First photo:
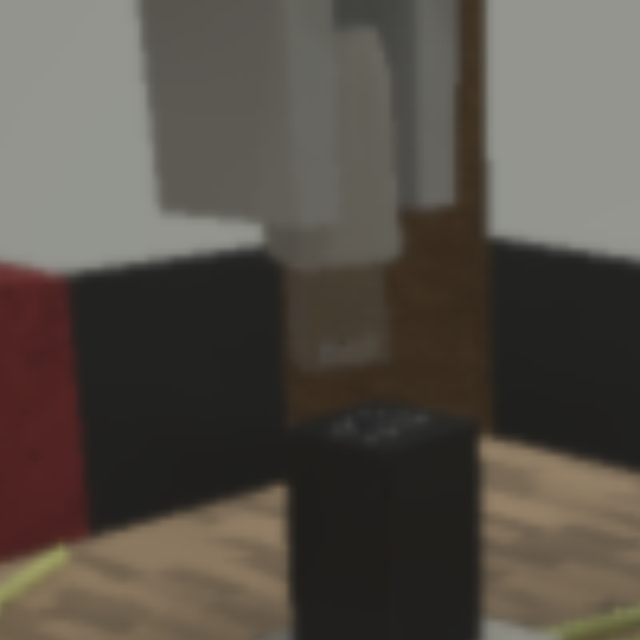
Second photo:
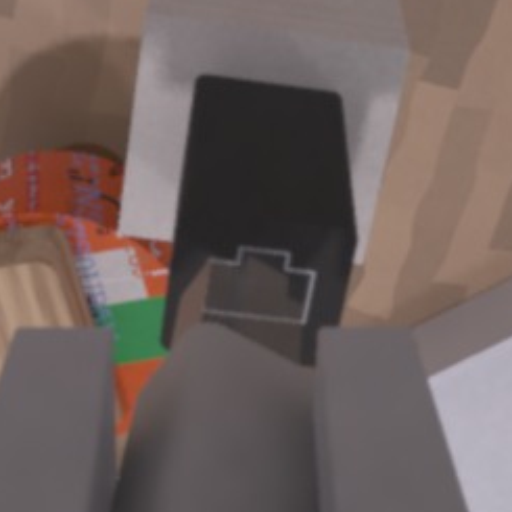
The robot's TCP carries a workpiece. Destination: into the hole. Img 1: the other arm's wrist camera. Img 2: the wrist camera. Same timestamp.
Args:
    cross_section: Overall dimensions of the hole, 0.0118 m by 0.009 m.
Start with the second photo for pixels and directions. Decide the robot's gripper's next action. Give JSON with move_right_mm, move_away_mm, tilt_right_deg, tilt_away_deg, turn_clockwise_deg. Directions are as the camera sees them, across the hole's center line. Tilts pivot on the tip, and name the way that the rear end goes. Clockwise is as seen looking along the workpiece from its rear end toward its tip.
{"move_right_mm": 1.7, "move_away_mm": 5.3, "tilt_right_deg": 3, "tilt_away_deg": 0, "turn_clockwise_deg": -23}

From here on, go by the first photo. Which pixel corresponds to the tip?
x=340, y=362

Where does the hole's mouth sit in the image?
x=381, y=424

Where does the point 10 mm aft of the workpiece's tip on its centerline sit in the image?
x=335, y=292

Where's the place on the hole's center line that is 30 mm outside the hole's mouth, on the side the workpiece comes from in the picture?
x=374, y=210

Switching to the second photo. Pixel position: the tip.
x=242, y=299

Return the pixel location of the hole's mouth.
x=257, y=291

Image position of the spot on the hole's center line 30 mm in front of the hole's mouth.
x=254, y=482

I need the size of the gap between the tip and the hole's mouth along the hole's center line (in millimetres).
9

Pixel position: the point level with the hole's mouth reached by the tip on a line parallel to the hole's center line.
x=243, y=253

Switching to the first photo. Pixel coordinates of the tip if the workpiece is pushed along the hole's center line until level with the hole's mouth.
x=343, y=422

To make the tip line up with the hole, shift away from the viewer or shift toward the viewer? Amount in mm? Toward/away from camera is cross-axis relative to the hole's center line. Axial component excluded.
2 mm toward
